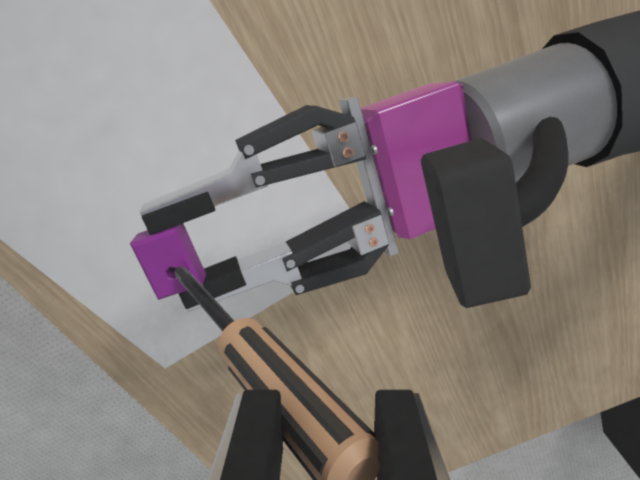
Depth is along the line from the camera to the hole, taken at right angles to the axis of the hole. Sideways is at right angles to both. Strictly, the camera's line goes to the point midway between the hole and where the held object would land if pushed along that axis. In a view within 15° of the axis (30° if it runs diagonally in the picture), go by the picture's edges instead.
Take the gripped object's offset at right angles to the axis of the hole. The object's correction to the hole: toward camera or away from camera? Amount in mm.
Away from camera, 3.0 mm.

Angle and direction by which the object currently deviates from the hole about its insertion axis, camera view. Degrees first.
16.6° clockwise

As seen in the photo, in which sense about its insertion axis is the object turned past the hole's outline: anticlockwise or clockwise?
clockwise

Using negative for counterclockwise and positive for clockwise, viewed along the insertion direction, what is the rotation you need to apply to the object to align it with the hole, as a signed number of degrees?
-16.6°

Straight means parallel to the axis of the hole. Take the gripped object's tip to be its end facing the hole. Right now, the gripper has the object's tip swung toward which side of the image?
Left

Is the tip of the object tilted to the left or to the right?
The tip is tilted to the left.

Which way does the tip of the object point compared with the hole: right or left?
Left

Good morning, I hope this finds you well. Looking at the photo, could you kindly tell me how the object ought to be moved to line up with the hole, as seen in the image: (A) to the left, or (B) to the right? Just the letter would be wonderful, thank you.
A

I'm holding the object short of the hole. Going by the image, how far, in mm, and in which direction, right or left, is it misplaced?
3.0 mm, right
